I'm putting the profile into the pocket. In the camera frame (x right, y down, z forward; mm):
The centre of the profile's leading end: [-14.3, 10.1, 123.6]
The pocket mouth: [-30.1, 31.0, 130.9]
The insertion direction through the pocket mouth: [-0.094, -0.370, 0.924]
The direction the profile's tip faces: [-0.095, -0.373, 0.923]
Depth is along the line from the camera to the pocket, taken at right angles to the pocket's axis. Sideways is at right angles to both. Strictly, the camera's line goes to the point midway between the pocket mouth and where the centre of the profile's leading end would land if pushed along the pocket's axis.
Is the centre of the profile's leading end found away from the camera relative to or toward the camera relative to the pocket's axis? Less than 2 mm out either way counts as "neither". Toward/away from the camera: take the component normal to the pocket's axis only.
toward
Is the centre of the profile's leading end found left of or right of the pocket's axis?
right
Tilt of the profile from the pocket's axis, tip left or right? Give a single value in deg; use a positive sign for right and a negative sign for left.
0
